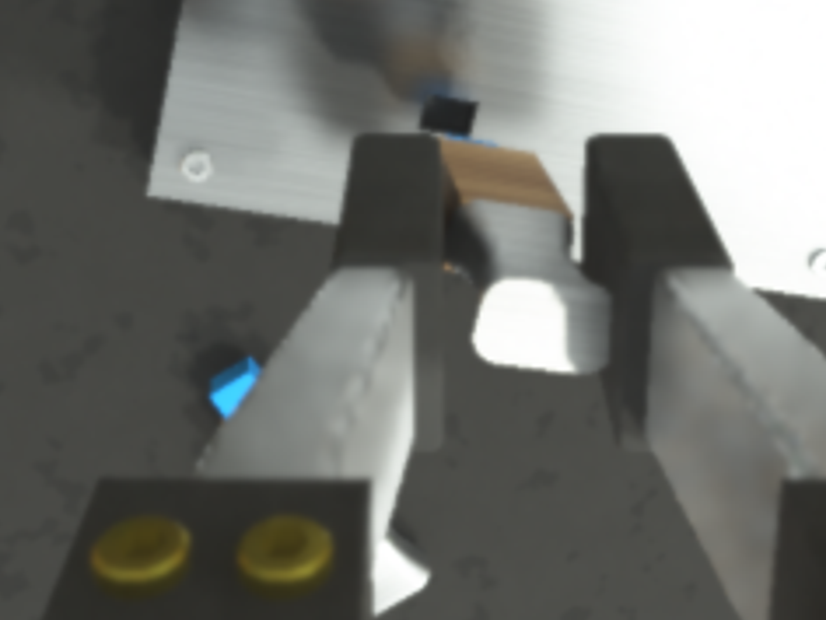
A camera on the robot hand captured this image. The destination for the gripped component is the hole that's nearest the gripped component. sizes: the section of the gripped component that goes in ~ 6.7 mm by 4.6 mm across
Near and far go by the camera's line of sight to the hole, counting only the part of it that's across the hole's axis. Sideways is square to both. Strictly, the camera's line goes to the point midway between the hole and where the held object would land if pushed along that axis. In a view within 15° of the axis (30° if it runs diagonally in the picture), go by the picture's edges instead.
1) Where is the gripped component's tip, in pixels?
(467, 154)

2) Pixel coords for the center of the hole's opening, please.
(448, 116)

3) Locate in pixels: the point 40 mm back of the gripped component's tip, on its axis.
(538, 302)

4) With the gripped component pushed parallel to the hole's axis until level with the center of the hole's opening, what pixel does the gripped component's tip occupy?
(458, 135)

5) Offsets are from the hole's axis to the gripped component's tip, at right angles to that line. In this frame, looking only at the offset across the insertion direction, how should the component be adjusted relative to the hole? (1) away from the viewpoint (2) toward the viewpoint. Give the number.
2

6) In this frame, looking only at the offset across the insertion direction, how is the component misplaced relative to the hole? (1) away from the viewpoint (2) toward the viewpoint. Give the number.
1

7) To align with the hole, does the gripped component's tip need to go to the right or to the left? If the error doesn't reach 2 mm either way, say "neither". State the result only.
neither

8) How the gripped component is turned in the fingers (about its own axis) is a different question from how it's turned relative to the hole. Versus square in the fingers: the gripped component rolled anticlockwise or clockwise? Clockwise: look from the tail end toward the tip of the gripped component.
clockwise

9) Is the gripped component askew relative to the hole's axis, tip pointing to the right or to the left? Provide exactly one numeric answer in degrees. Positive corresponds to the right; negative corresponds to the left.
0
